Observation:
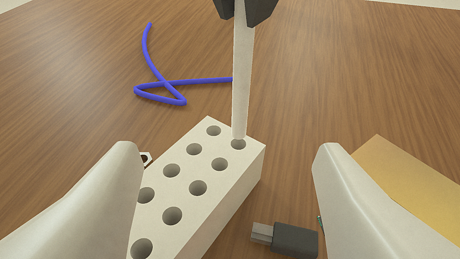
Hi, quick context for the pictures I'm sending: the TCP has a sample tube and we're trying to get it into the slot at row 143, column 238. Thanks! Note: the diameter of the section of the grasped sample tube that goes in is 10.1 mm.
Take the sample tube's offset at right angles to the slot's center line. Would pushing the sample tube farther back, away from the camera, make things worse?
No
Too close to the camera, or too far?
Too close.
